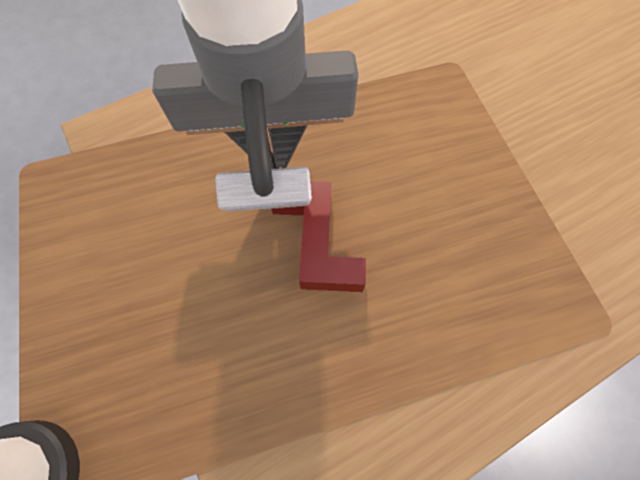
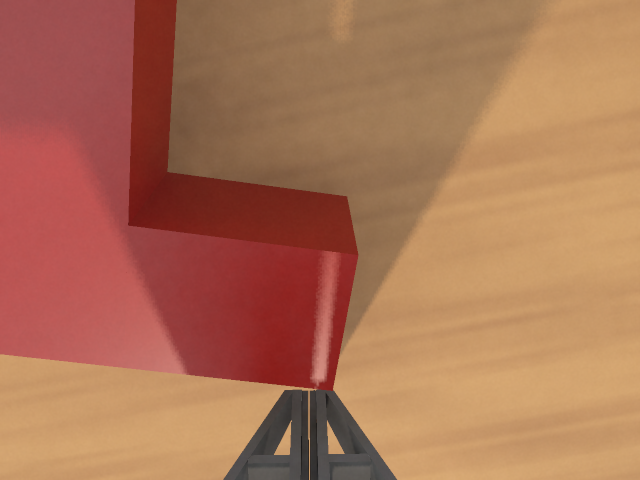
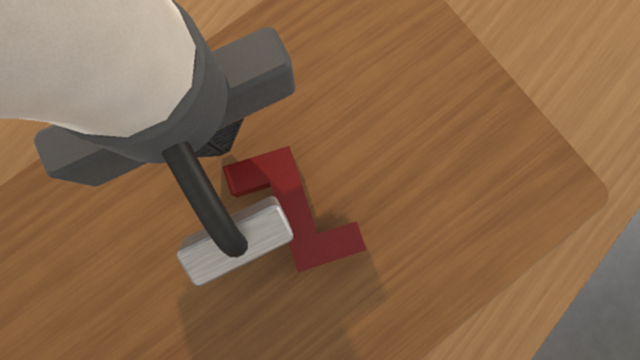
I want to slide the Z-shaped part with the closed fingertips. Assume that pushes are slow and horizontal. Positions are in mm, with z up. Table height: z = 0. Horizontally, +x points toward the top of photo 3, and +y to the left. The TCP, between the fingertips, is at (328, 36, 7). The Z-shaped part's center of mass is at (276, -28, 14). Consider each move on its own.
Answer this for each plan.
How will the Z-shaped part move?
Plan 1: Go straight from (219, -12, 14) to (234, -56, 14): It slides, and turns counterclockwise by about 25° (seen from above).
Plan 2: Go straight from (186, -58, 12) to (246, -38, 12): It slides along with almost no turn.
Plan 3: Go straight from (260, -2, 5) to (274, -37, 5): It slides, and turns counterclockwise by about 10° (seen from above).
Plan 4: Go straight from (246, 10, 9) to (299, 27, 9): It slides, and turns clockwise by about 10° (seen from above).
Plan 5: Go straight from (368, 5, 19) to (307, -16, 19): It slides along with almost no turn.
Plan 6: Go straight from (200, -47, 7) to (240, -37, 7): It slides along with almost no turn.
